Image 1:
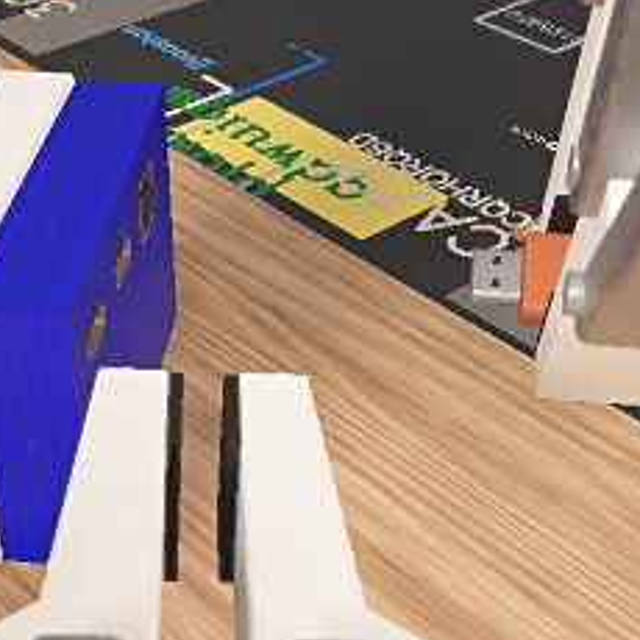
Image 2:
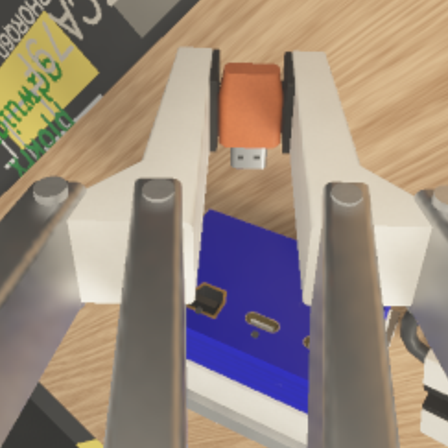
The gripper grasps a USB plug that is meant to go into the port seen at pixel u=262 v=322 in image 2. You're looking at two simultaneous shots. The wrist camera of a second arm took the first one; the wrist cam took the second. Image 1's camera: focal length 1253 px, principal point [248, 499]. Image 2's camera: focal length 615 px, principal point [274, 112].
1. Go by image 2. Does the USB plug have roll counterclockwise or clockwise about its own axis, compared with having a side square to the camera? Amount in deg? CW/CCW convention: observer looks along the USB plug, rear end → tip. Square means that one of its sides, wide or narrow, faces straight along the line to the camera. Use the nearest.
1° counterclockwise

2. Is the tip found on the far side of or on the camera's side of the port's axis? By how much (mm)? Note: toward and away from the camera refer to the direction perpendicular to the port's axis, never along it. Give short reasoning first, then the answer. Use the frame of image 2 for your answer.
Image 2: tip at [248, 165], port at [262, 322]
Image 1: tip at [471, 274], port at [123, 262]
Let g be the gap along the axis, d the offset away from image 2's camera, and s the offset to the right in image 2
s ≈ -5.5 mm
In image 2 it looks 33.8 mm out along the axis: 0.62 g + 0.79 d + 0.02 s = 33.8
In image 1 it looks 48.9 mm out along the axis: 0.98 g + 0.18 d - 0.12 s = 48.9
Solving: g = 48.3 mm, d = 5.0 mm
Answer: 5.0 mm to the far side

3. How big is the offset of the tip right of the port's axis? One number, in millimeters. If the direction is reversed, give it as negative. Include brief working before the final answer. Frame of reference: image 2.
Tip at [248, 165], port at [262, 322]
Gap along the axis ≈ 48.4 mm
Pushed straight in, it lands at [242, 305]
Its miss has a component of 20.5 px left
Scale that way ≈ 3.71 px/mm
Offset = 20.5 / 3.71 = 5.5 mm
Answer: -5.5

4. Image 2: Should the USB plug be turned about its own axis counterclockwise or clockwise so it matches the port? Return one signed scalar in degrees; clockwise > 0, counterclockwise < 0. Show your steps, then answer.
Across its tip, its midline runs from [230, 165] to [266, 166]
Matched to the port, that would run from [232, 160] to [264, 171]
So it's rolled about 26° counterclockwise
Answer: 26
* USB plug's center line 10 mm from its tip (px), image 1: [543, 279]
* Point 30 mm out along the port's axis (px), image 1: [337, 278]
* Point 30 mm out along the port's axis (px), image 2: [267, 240]
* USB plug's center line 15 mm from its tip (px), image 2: [250, 111]
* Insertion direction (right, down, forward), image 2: [-0.06, 0.84, 0.55]
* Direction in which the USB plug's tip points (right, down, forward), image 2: [-0.06, 0.84, 0.54]
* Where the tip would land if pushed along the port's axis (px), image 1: [134, 250]

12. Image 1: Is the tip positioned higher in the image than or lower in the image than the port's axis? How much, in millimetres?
1.8 mm higher

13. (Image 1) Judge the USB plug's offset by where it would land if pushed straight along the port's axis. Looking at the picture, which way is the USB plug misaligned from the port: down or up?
Up
